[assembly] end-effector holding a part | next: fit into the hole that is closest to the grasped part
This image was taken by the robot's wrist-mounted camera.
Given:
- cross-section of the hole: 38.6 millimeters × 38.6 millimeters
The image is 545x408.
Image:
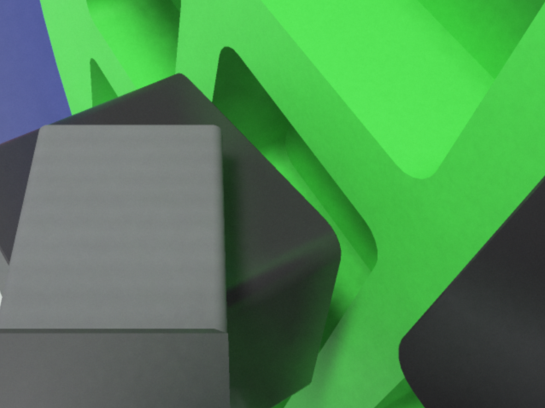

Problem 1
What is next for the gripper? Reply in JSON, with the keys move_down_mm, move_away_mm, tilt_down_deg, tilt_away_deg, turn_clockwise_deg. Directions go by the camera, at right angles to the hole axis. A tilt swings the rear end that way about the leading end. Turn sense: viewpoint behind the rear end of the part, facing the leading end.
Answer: {"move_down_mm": -1.6, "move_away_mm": 2.9, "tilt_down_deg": -2, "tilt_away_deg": 1, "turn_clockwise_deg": 10}
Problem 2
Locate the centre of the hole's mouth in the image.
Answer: (271, 209)
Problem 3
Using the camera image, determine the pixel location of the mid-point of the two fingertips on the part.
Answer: (144, 263)
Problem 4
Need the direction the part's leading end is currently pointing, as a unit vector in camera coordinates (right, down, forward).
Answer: [0.84, -0.40, 0.35]
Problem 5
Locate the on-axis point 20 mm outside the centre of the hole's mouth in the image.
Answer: (154, 261)
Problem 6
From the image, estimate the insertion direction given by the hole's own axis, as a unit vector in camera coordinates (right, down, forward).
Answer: [0.87, -0.37, 0.33]
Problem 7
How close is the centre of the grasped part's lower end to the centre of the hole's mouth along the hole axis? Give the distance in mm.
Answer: 6.8 mm
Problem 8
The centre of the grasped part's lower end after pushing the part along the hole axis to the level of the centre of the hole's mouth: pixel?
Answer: (283, 215)
